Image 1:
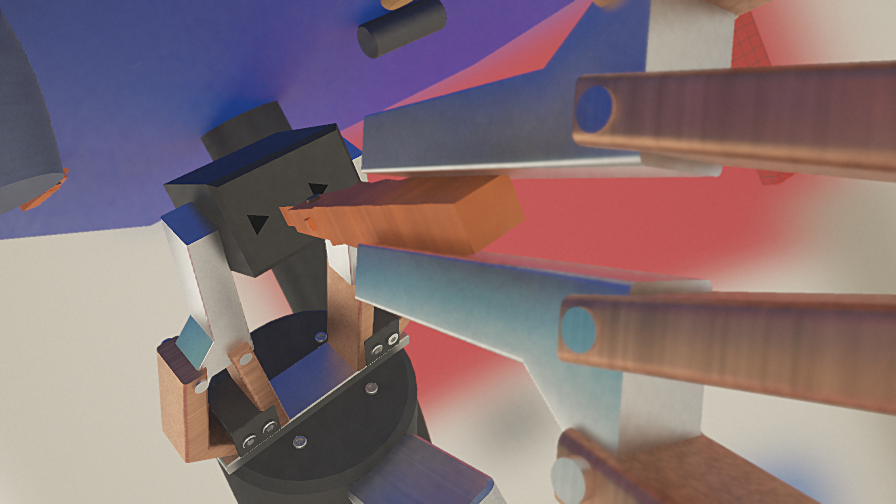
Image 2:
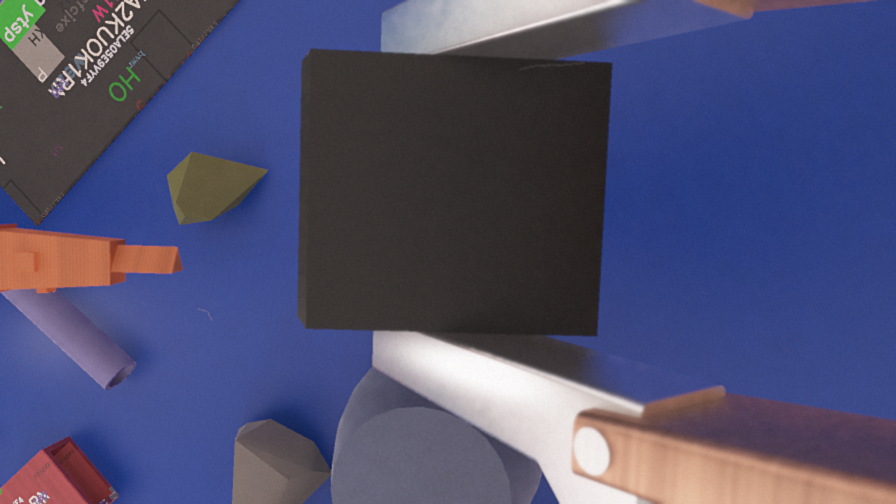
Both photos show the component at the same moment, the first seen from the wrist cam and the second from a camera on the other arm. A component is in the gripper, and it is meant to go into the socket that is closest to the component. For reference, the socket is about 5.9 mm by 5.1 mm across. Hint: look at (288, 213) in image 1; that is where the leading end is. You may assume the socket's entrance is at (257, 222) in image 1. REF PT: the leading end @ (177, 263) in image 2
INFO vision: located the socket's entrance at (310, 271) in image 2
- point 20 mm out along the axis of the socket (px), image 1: (290, 226)
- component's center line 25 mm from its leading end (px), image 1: (338, 213)
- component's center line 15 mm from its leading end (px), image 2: (85, 260)
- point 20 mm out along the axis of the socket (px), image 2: (183, 267)
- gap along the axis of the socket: 22 mm
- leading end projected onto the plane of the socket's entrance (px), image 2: (313, 267)
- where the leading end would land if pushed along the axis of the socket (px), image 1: (253, 210)
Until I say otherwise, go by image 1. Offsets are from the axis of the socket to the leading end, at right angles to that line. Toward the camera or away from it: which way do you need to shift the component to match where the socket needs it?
Away
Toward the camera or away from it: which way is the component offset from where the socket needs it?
Toward
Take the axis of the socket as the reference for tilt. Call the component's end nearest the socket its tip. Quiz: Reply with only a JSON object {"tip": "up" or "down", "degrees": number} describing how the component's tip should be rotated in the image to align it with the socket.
{"tip": "up", "degrees": 2}
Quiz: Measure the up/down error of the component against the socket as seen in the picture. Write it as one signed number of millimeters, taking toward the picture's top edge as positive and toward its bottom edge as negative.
+3 mm
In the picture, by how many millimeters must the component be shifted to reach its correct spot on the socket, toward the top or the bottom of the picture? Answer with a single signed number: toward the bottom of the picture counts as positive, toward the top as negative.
+3 mm
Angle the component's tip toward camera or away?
toward
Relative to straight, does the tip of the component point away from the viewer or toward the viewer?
away
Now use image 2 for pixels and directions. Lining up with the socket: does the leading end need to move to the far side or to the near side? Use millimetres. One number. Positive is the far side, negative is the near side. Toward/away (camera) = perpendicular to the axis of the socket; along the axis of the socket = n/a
-3
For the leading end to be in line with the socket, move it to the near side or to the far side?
near side
